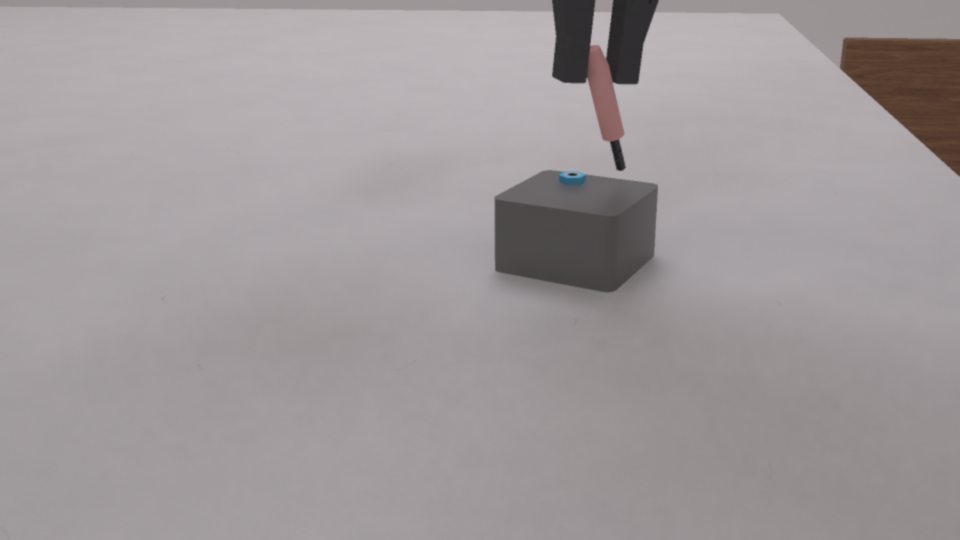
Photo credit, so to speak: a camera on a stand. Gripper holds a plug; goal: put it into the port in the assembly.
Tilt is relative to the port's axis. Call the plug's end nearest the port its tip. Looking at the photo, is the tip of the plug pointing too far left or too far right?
It's pointing too far right.
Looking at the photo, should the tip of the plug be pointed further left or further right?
It should be pointed further left.
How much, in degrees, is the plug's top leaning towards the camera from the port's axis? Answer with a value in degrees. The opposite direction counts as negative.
15
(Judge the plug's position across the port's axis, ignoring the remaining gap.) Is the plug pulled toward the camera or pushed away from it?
pulled
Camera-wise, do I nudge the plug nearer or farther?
farther
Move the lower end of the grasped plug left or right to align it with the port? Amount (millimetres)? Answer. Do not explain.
17.6 mm left
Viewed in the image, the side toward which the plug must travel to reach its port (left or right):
Left
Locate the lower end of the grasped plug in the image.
[621, 169]
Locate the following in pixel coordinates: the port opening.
[572, 174]
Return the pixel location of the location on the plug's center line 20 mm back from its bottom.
[609, 120]
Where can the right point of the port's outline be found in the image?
[577, 174]
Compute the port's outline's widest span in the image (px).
11
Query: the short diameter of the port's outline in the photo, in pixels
3
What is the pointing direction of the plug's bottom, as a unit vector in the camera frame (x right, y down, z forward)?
[0.28, 0.80, 0.53]
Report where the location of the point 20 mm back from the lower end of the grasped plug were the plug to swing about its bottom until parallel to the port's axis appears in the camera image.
[623, 114]
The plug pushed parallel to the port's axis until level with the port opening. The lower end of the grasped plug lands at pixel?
[620, 179]
